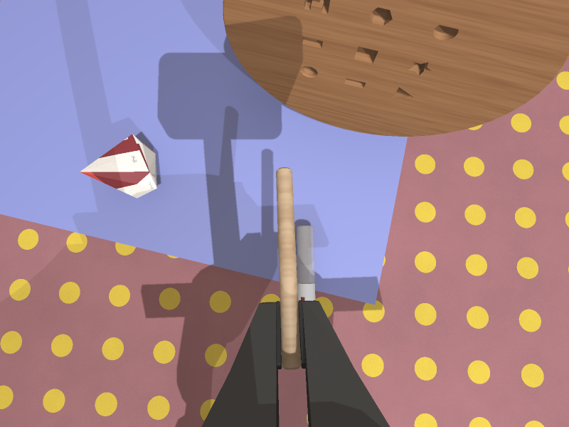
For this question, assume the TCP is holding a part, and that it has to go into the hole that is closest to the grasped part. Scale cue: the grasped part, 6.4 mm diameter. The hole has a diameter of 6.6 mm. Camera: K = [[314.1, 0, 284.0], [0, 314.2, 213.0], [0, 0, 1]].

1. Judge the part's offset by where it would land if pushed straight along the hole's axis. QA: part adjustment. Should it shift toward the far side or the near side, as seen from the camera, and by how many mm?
Far side, 3.8 mm
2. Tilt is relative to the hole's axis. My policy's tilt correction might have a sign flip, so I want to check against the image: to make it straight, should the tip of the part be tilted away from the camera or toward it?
The tip should be tilted toward the camera.
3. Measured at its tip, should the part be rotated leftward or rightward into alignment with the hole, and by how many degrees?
Rightward, 16°
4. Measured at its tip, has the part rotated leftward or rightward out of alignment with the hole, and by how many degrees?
Leftward, 16°
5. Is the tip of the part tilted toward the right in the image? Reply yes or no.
no
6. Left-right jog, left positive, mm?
0.8 mm
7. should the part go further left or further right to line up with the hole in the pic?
further left
